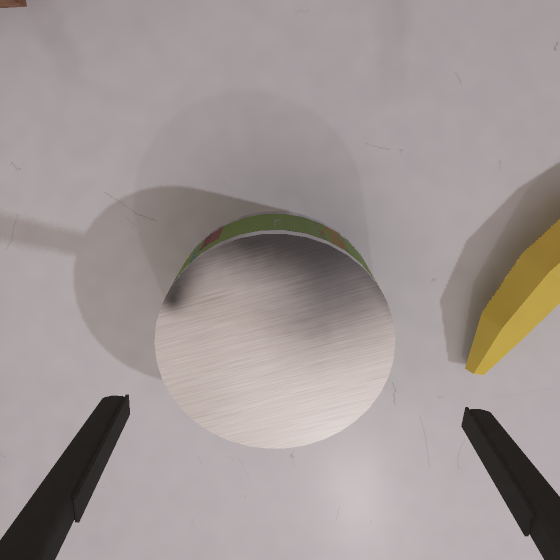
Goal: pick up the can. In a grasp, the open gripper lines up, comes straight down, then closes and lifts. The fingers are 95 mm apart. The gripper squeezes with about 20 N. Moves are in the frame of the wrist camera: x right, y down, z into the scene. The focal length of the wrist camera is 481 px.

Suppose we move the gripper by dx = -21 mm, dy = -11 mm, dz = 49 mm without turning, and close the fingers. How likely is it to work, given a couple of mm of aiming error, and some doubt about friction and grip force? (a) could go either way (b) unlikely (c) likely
b
